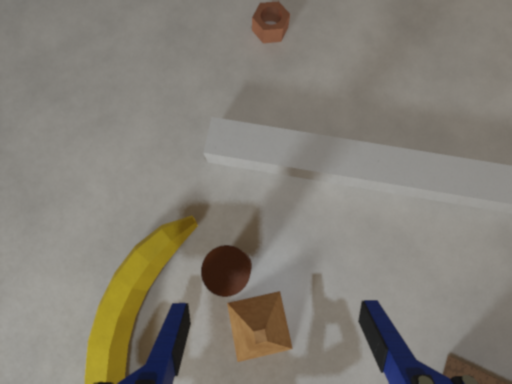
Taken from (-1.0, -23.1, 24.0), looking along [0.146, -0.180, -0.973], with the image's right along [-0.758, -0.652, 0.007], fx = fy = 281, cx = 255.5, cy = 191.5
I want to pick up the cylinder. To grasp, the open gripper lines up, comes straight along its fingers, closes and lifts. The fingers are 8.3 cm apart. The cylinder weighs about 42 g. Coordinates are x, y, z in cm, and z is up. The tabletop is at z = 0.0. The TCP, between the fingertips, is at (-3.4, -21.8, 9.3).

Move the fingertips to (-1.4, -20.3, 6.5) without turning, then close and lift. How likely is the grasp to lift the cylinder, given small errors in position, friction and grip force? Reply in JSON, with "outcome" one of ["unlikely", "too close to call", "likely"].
{"outcome": "unlikely"}

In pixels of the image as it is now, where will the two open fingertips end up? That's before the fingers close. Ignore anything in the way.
(157, 301) and (298, 299)
